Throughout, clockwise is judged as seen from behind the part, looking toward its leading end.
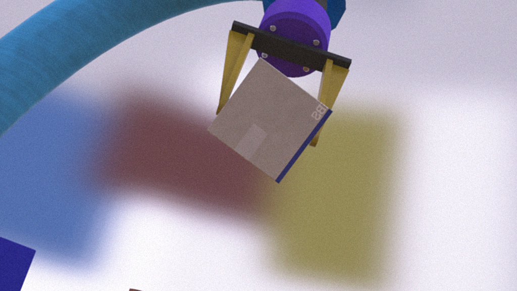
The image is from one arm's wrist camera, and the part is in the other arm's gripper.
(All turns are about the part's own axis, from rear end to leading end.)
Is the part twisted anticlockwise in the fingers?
Yes
